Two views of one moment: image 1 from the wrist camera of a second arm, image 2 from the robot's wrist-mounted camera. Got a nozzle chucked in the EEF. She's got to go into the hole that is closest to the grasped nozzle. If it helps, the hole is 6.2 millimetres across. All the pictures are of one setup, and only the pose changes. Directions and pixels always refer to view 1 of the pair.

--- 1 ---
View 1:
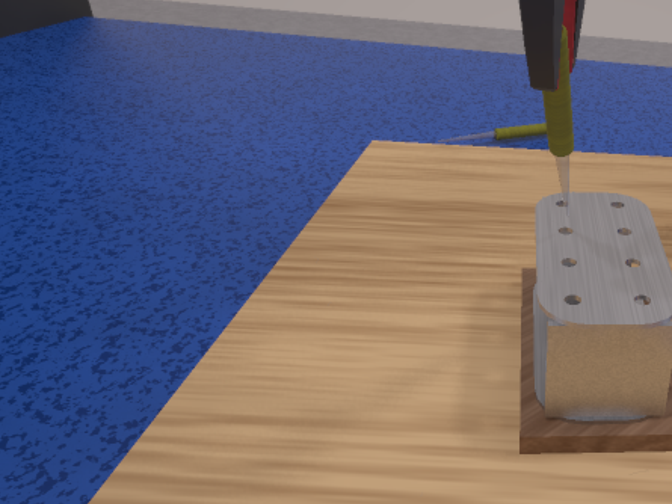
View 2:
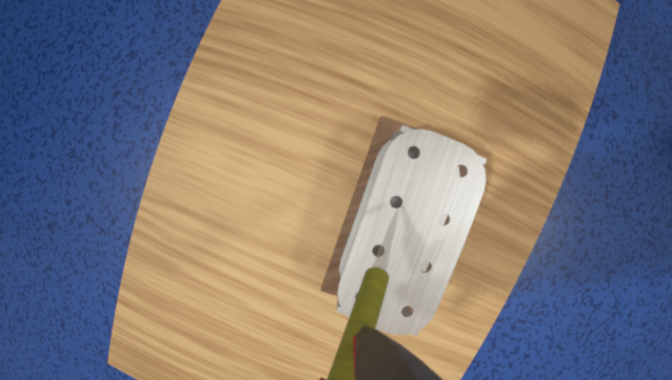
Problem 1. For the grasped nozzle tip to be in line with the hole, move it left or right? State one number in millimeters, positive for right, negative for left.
0
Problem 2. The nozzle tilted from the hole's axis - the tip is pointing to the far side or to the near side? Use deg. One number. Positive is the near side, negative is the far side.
-30
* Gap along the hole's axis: 9 mm

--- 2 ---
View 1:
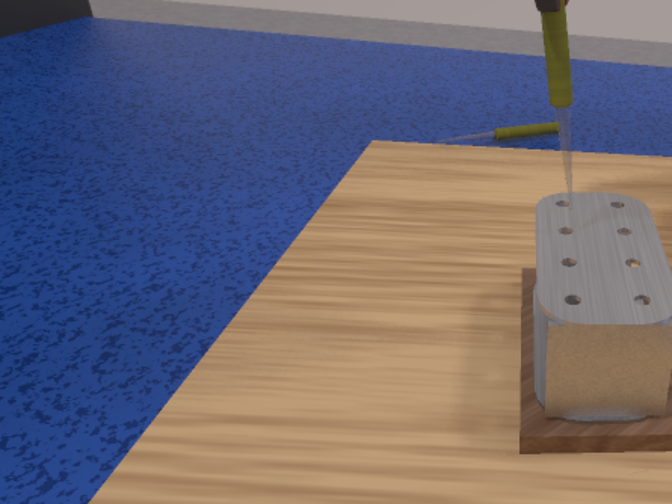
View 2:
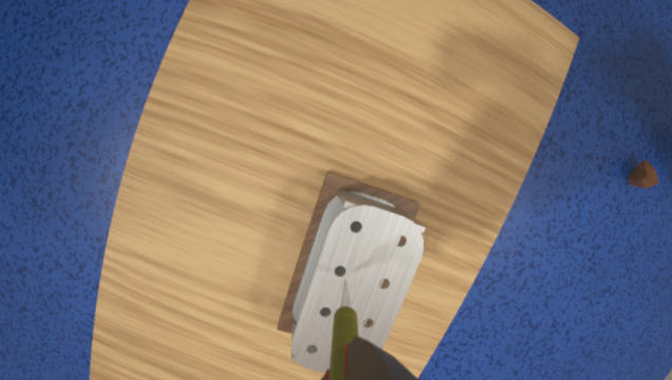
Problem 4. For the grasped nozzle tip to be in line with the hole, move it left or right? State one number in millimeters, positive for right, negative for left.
-2
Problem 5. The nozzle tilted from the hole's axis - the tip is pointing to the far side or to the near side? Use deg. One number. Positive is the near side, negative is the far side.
+2
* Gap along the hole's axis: 11 mm

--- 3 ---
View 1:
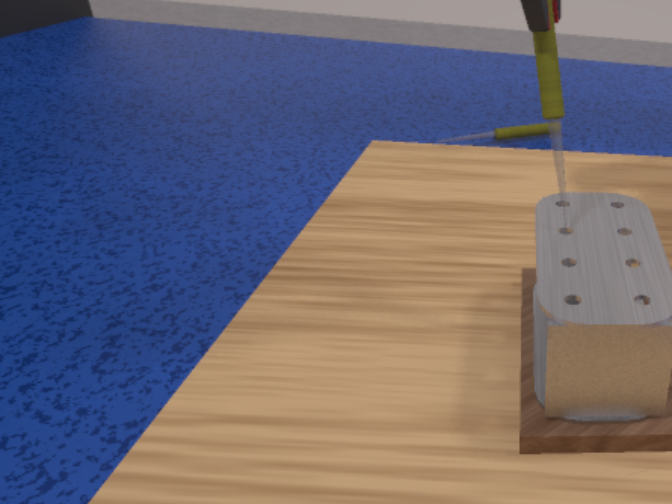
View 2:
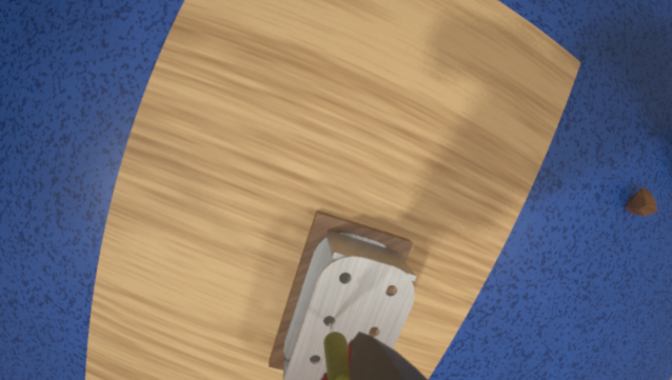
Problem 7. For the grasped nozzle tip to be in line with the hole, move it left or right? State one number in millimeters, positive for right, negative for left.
0
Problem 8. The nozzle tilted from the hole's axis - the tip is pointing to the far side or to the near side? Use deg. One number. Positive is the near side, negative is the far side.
+17
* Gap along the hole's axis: 3 mm

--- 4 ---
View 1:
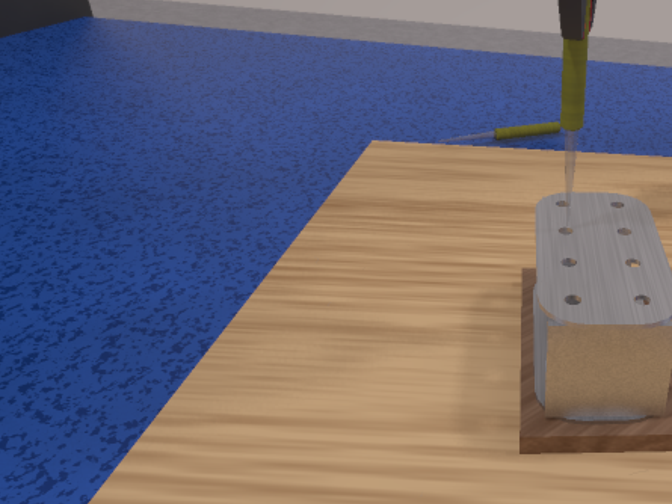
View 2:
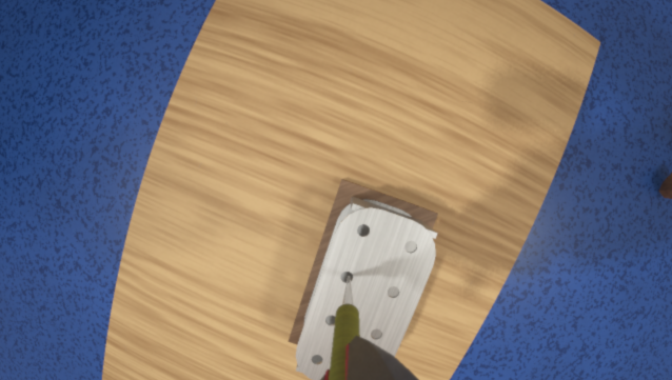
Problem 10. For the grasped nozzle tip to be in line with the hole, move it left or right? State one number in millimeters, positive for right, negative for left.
-1
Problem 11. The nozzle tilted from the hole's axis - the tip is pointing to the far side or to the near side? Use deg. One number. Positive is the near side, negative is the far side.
-2
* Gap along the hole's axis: 2 mm
